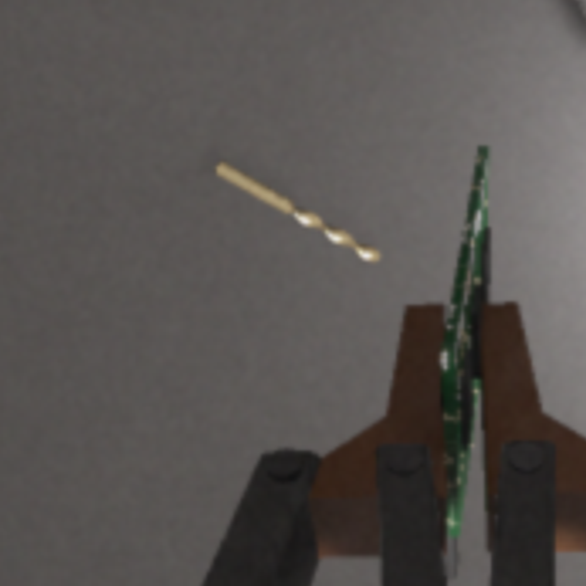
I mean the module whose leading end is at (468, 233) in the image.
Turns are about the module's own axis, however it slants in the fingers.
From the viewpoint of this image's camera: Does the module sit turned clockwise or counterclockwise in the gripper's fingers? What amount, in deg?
7° clockwise

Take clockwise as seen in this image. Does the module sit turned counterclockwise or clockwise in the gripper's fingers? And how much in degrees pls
7° clockwise

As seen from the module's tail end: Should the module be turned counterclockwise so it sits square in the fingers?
No

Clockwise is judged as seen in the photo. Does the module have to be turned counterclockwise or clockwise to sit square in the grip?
Counterclockwise
